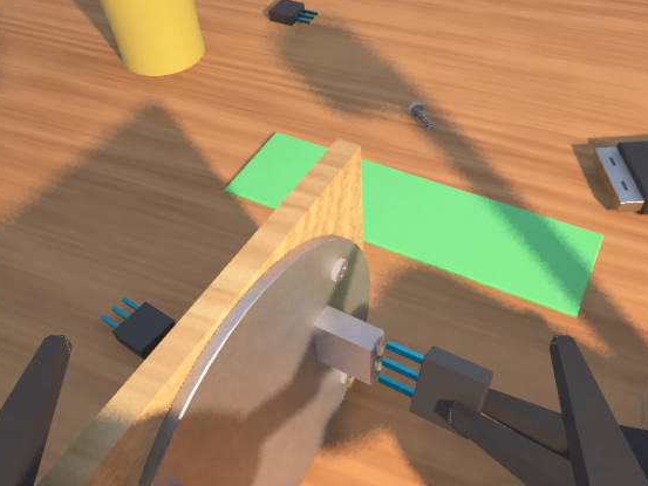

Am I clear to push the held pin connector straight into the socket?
No. Turn the held pin connector 25° counterclockwise, as seen from its tail end. Then guide it straight in.
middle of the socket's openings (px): (378, 359)
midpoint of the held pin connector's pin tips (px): (383, 361)
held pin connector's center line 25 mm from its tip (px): (479, 405)
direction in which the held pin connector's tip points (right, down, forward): [-0.87, -0.35, 0.35]
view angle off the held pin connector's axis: 76°
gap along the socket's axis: 1.4 mm
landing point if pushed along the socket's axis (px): (378, 359)
